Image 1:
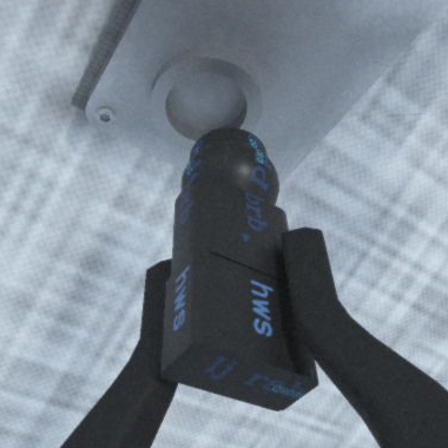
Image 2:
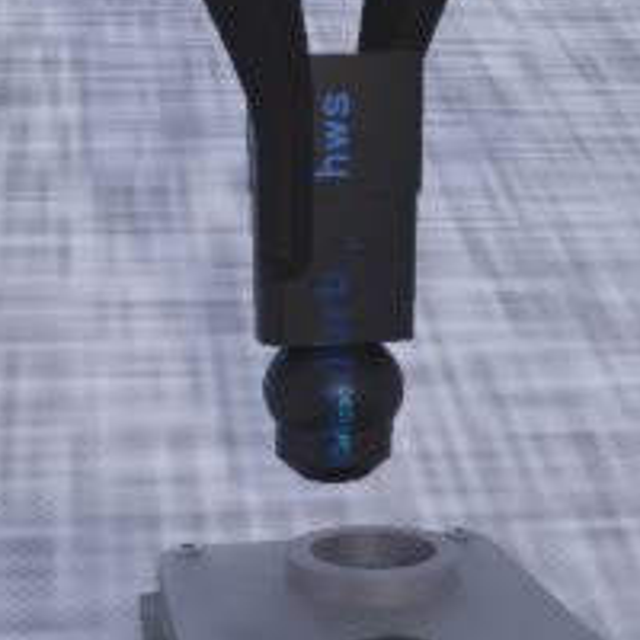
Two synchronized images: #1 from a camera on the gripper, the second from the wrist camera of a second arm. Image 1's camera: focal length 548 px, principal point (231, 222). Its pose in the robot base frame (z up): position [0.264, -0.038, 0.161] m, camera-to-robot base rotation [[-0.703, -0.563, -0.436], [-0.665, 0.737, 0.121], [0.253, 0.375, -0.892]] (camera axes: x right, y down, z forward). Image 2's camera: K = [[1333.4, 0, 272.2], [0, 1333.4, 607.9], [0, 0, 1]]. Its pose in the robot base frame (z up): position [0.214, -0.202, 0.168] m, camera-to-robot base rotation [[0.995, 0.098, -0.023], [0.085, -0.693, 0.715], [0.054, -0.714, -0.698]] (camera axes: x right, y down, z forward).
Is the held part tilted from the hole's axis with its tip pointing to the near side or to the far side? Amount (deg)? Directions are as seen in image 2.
Far side, 1.0°
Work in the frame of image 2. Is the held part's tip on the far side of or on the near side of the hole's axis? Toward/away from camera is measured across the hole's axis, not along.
Near side
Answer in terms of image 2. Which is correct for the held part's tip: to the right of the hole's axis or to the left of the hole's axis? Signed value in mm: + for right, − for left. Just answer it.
-6.4
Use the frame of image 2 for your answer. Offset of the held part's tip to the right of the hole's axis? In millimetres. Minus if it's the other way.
-6.4
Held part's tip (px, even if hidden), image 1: (227, 151)
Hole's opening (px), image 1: (206, 109)
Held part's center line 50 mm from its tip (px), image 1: (238, 319)
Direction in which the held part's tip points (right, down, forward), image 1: [-0.04, -0.69, 0.72]
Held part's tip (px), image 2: (333, 474)
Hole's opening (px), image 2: (373, 549)
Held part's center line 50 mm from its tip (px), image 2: (333, 142)
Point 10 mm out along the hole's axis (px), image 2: (373, 489)
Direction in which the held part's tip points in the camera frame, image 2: [0.02, 0.93, 0.36]
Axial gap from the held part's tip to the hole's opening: 12.8 mm
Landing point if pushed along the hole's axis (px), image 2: (333, 550)
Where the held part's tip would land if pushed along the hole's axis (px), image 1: (226, 121)
